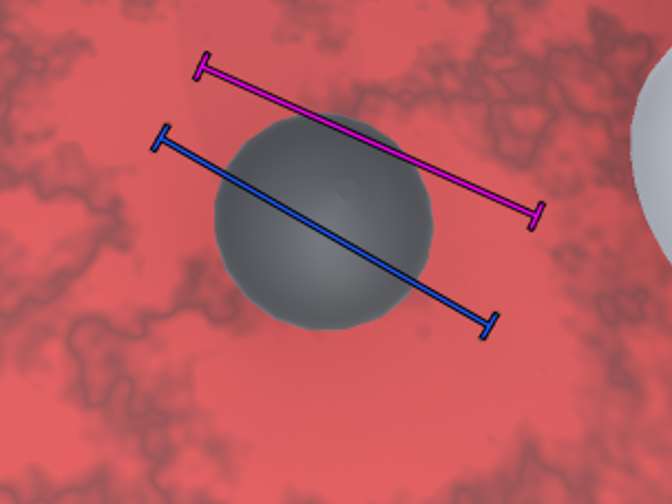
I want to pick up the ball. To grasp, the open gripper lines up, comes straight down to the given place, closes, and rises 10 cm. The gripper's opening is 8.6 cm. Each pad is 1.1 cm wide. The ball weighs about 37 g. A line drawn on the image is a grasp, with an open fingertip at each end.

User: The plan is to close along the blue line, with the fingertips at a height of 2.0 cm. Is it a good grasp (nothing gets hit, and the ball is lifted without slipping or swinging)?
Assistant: Yes.
